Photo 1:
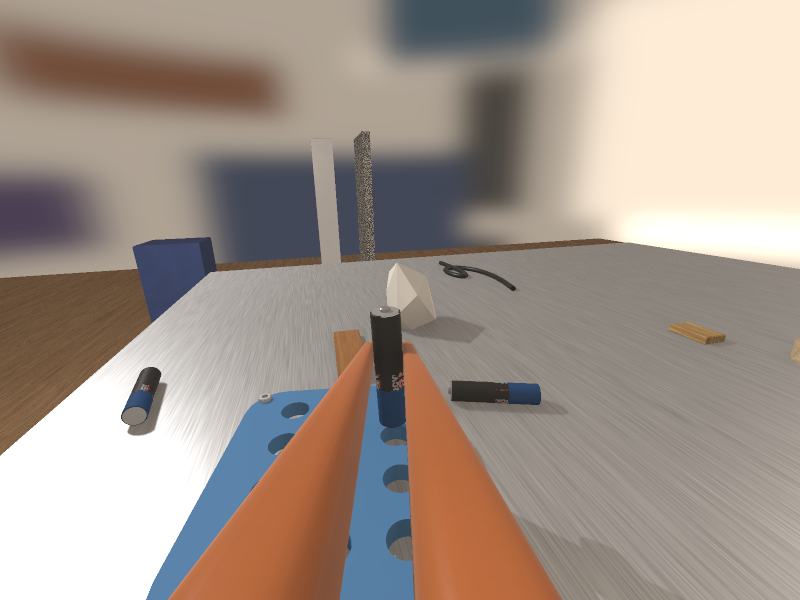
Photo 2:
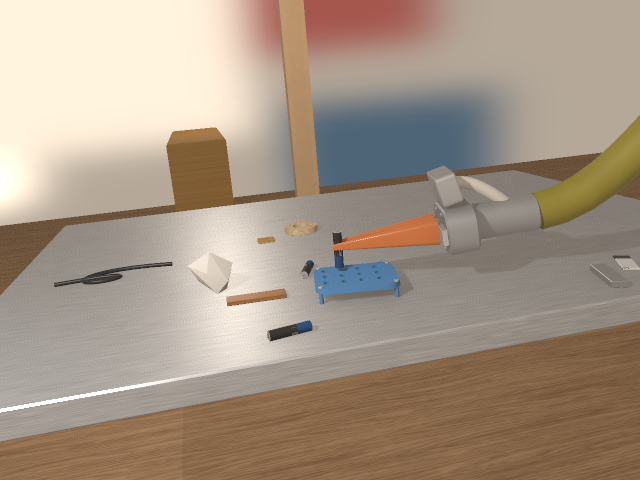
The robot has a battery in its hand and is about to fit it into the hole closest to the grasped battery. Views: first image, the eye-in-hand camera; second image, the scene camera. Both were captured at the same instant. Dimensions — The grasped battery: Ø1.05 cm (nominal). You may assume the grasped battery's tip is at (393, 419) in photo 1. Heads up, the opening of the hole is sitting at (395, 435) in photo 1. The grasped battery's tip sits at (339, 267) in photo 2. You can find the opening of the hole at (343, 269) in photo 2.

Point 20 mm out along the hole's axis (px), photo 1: (394, 388)
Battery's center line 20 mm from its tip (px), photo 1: (389, 373)
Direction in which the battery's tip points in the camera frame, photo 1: [0.06, 0.95, 0.31]
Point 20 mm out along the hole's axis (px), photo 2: (342, 253)
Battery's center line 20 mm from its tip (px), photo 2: (338, 251)
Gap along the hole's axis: 3.7 mm
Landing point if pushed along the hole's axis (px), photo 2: (339, 270)
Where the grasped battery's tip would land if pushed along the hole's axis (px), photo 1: (393, 427)
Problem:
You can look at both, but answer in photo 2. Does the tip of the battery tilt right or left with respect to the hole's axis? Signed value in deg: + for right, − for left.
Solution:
0
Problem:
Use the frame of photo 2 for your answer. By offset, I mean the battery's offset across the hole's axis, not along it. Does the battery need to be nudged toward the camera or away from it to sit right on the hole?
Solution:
Away from it
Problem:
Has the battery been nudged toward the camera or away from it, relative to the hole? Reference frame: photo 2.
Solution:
Toward it
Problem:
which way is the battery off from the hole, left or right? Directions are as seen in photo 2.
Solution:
left
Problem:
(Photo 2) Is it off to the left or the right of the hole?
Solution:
left
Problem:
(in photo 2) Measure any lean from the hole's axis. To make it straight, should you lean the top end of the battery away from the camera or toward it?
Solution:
away
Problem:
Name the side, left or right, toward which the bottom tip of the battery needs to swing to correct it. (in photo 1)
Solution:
left
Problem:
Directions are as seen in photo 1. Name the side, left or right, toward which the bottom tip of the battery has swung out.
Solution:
right
